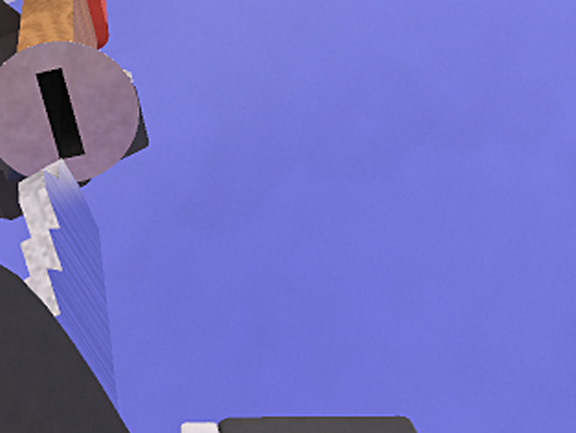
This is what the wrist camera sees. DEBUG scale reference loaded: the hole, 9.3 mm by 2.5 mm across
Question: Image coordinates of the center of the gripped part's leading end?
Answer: x=59, y=177
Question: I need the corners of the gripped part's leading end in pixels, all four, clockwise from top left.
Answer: x=39, y=170, x=62, y=158, x=78, y=184, x=56, y=197
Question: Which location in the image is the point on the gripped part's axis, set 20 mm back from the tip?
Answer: x=61, y=286
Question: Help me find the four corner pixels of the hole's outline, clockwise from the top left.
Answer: x=35, y=73, x=61, y=67, x=85, y=154, x=60, y=159
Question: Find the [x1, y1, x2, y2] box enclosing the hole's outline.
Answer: [35, 67, 85, 159]
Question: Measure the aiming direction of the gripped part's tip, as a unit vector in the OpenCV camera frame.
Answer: [-0.04, -0.32, 0.95]
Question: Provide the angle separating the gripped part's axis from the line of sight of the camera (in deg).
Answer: 21
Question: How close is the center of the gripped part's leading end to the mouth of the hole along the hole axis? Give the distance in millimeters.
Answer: 16 mm
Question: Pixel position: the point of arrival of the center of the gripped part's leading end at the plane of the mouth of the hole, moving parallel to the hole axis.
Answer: x=60, y=98
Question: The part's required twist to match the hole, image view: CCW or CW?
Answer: CW
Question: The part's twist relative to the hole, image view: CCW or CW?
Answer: CCW
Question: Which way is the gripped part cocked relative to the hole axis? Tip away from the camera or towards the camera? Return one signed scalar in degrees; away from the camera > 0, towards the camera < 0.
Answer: 8
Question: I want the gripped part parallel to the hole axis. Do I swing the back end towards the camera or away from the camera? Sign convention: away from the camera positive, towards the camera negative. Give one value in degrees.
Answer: 8
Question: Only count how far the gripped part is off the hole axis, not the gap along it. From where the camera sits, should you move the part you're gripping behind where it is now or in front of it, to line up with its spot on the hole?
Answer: Behind
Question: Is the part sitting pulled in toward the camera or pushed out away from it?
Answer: Pulled in toward the camera, 2 mm.
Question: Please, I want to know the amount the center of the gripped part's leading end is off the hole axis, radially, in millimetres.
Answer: 2
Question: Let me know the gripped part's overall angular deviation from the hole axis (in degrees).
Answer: 8
